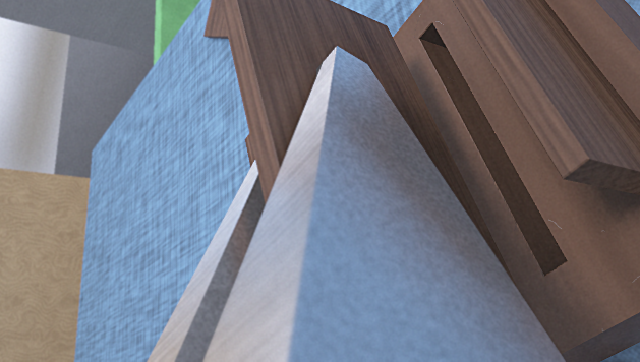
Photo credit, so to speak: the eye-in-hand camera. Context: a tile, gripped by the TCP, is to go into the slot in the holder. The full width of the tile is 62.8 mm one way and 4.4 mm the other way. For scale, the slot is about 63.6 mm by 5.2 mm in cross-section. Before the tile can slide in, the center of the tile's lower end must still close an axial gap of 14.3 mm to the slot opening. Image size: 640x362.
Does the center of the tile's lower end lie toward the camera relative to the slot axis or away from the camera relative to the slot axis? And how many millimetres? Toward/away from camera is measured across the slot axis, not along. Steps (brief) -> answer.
Leading end at [432, 139], slot at [479, 129]
Gap along the axis ≈ 14.3 mm
Pushed straight in, it lands at [482, 150]
Its miss has a component of 7.7 px toward the camera
Scale that way ≈ 3.75 px/mm
Offset = 7.7 / 3.75 = 2.1 mm
=> toward, 2.1 mm

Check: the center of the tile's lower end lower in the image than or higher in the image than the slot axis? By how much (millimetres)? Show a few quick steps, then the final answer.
Leading end at [432, 139], slot at [479, 129]
Gap along the axis ≈ 14.3 mm
Pushed straight in, it lands at [482, 150]
Its miss has a component of 19.4 px down in the image
Scale that way ≈ 4.82 px/mm
Offset = 19.4 / 4.82 = 4.0 mm
=> lower, 4.0 mm

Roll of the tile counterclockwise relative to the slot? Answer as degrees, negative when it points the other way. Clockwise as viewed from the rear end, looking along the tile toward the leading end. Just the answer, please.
1

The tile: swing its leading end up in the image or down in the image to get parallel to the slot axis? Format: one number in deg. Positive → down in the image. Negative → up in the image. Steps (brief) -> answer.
Leading end at [432, 139]
30 mm back along its center line: [308, 101]
If it were straight, that would be at [302, 109]
The difference has a component of 10.0 px up in the image
At about 6.16 px/mm, that's 10.0 / 6.16 = 1.6 mm
Its rear end leans asin(1.6 / 30) = 3° that way, so its leading end points down in the image
=> -3

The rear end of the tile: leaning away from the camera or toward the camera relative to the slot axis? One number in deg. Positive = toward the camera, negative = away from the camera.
3

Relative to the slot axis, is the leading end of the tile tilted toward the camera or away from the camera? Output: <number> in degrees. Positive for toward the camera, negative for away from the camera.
-3
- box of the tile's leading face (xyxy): [375, 26, 516, 298]
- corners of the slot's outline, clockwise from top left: [431, 22], [566, 261], [543, 275], [418, 38]
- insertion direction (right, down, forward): [0.81, 0.18, 0.55]
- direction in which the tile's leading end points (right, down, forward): [0.78, 0.23, 0.59]
